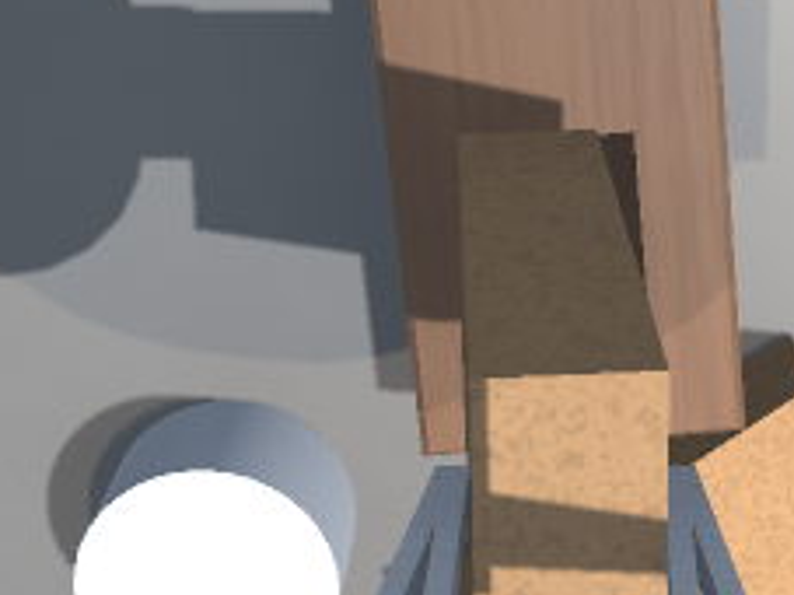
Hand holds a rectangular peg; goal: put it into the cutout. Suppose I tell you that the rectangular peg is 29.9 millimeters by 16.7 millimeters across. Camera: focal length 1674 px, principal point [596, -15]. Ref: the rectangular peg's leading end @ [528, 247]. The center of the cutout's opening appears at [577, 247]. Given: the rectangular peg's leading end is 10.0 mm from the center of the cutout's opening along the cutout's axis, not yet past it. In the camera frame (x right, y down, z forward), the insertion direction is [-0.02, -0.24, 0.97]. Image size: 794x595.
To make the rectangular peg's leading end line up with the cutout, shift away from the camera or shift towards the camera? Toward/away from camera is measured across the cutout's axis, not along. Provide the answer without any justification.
away

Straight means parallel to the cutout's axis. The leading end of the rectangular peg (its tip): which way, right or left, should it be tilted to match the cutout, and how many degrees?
Right, 4°

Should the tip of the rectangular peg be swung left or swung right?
It should be swung right.

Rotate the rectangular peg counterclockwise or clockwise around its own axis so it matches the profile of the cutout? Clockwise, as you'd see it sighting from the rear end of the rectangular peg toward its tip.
counterclockwise

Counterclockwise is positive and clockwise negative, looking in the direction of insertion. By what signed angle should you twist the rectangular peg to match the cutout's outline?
+5°

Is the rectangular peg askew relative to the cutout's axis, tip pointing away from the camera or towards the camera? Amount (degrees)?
1 deg away

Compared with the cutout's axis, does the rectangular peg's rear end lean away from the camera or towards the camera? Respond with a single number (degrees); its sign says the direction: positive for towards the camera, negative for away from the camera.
1
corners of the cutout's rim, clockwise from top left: [501, 142], [634, 131], [650, 348], [522, 359]
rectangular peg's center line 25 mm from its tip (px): [541, 335]
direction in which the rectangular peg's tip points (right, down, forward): [-0.09, -0.23, 0.97]
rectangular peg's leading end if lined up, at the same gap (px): [578, 279]
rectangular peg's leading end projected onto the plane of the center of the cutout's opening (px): [529, 217]
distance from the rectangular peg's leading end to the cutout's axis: 7.4 mm
